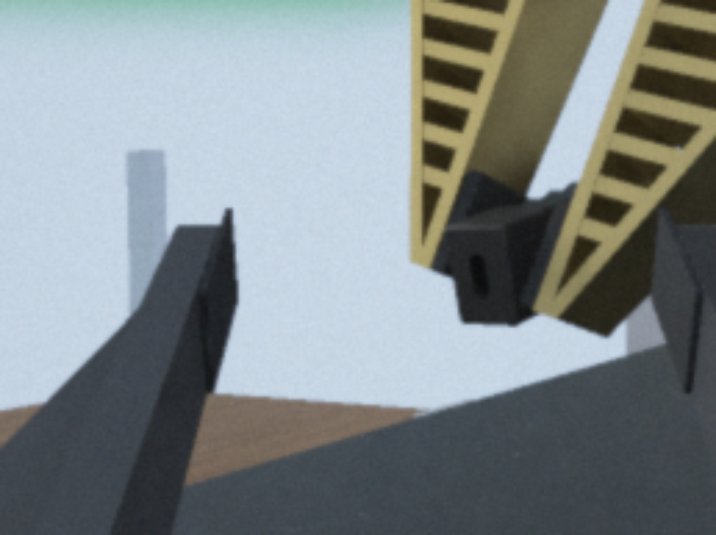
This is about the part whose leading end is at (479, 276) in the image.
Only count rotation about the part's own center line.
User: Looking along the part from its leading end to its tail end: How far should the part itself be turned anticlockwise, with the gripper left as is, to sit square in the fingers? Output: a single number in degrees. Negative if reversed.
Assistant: -17.3
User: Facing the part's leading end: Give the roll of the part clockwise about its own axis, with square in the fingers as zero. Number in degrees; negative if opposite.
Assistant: -17.3
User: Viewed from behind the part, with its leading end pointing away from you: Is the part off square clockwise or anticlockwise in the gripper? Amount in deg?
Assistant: clockwise, 17.3°
